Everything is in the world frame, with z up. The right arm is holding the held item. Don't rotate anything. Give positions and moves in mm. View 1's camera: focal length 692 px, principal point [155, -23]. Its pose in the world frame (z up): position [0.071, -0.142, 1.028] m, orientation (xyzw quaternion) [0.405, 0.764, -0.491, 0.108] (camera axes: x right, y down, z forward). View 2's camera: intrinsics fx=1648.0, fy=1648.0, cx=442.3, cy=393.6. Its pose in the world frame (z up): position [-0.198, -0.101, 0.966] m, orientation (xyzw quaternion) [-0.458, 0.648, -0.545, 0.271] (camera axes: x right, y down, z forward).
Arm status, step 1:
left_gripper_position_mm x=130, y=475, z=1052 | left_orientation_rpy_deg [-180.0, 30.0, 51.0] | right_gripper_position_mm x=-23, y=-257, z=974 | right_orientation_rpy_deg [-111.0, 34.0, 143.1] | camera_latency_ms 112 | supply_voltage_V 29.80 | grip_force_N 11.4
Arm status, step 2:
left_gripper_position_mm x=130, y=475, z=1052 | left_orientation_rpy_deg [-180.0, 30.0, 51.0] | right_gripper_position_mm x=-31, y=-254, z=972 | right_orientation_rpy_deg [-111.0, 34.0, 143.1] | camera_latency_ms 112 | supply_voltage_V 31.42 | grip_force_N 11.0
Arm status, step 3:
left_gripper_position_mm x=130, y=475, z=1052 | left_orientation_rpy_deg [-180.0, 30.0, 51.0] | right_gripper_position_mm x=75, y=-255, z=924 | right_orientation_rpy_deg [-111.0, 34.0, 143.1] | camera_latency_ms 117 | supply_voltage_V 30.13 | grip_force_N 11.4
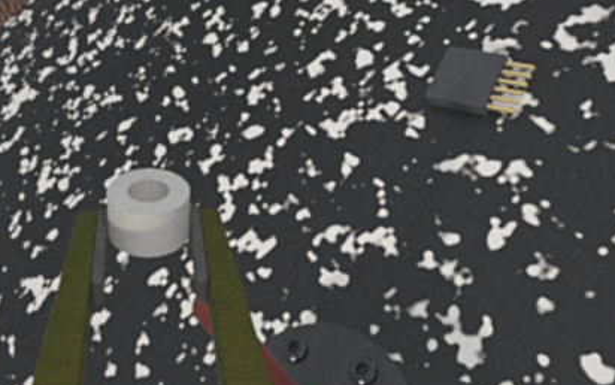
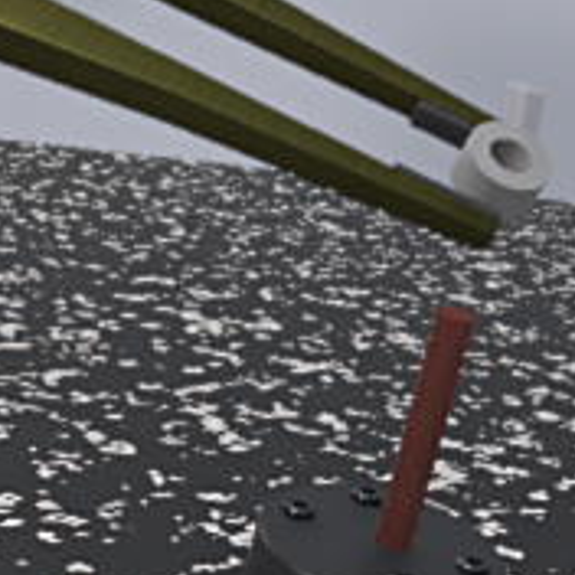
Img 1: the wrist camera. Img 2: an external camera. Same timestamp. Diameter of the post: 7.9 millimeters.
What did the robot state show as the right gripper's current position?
x=75, y=-255, z=924
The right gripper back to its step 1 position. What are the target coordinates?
x=-23, y=-257, z=974
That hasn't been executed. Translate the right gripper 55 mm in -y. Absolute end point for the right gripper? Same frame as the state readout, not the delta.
x=75, y=-310, z=924
